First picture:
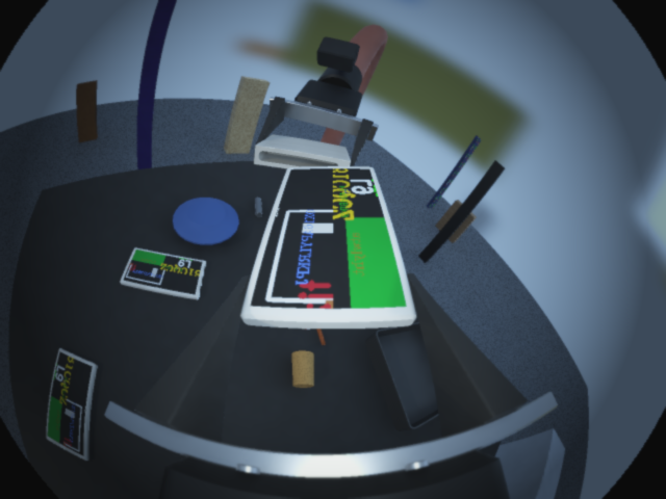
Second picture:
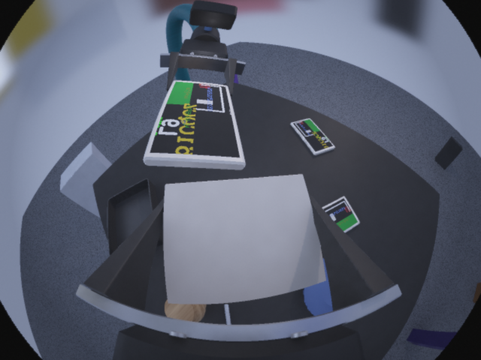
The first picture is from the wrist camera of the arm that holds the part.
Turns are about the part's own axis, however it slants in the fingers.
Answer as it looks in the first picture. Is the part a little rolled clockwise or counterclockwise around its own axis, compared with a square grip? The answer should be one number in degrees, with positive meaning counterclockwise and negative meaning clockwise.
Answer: 0

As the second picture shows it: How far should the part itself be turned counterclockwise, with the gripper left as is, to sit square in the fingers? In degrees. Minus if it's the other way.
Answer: 0
